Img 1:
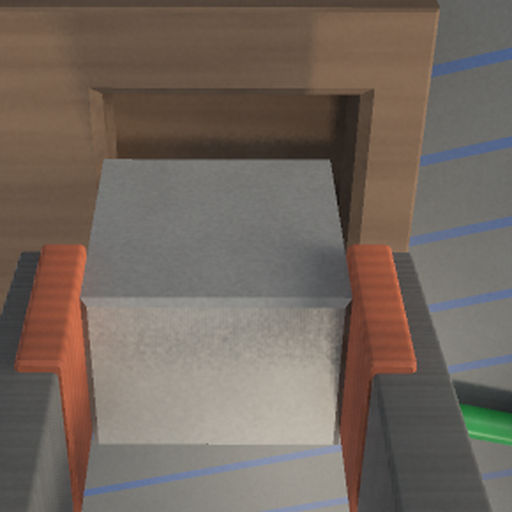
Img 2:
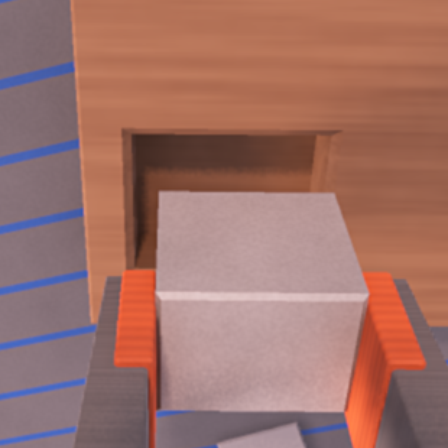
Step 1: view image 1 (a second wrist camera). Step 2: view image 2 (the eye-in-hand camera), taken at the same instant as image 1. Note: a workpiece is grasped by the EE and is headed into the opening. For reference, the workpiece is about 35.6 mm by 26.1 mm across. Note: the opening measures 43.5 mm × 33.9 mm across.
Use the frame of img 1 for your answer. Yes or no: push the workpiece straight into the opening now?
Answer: Yes. It's lined up and straight, so slide it straight in.
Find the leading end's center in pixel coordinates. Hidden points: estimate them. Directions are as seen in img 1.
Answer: (216, 227)
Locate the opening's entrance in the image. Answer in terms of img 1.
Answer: (230, 188)
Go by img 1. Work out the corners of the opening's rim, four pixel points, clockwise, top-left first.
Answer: (101, 99), (361, 99), (346, 269), (113, 268)
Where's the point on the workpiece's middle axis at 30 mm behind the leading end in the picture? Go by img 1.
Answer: (216, 337)
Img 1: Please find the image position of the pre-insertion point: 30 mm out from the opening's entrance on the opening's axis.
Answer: (231, 285)
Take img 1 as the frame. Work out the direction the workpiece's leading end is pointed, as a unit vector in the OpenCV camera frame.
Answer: [0.00, -0.63, 0.78]
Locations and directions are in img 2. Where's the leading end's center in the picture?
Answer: (242, 246)
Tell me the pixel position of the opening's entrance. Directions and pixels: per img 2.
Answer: (228, 209)
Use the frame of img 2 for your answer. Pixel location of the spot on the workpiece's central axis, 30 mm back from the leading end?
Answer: (253, 327)
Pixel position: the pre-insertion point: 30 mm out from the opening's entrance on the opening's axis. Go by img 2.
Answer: (235, 279)
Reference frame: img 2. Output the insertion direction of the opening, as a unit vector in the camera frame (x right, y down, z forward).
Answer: [0.00, -0.61, 0.79]
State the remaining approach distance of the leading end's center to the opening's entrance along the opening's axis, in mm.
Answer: 14.8 mm
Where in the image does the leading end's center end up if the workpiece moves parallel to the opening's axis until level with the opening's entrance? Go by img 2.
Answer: (238, 214)
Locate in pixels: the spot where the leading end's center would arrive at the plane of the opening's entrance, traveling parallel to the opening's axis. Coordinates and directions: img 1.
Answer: (217, 183)
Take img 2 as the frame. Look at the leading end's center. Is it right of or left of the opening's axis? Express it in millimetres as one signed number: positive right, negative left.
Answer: 2.2
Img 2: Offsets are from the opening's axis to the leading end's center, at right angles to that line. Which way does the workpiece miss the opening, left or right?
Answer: right
